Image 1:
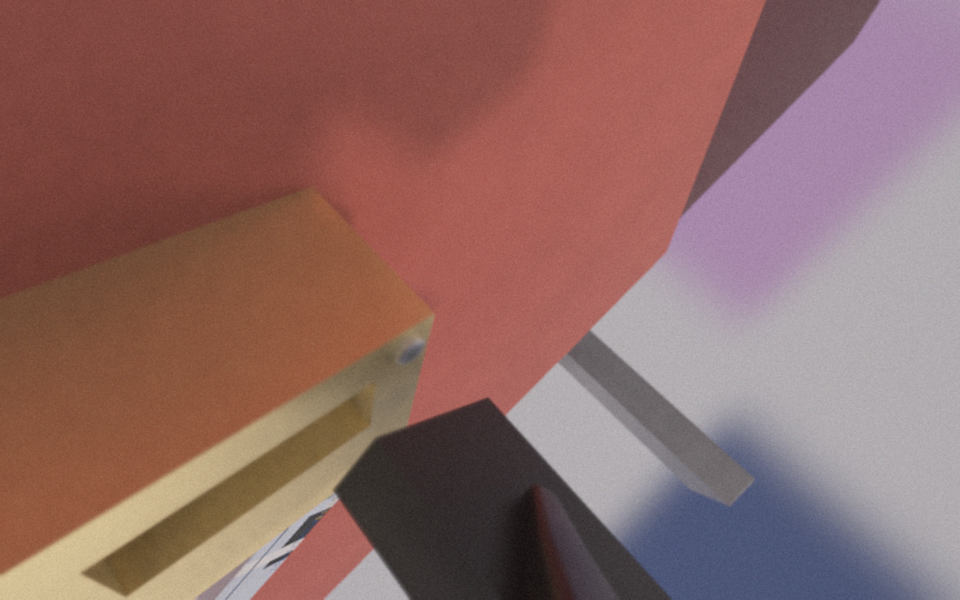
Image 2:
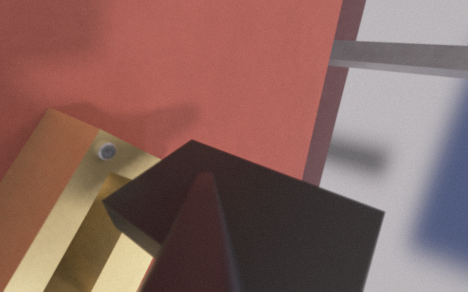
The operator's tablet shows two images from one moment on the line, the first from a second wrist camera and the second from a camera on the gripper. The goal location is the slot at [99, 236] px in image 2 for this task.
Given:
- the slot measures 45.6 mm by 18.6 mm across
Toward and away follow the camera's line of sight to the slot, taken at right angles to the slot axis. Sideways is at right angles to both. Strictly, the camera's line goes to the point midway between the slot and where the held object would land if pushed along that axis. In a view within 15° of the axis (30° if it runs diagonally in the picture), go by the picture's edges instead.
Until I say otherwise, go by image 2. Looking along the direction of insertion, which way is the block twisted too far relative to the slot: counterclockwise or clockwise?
clockwise
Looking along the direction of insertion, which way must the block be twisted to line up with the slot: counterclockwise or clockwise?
counterclockwise
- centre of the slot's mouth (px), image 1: [259, 482]
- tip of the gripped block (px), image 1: [423, 435]
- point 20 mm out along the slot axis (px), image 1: [329, 584]
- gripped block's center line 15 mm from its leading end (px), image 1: [474, 498]
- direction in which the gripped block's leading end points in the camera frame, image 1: [-0.66, -0.67, 0.34]
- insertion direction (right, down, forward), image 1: [-0.68, -0.66, 0.34]
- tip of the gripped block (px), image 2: [157, 178]
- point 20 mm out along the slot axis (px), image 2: [132, 264]
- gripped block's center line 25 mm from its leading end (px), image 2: [208, 206]
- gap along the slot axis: 10 mm
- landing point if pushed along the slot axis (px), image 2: [140, 170]
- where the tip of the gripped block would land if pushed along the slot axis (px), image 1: [390, 397]
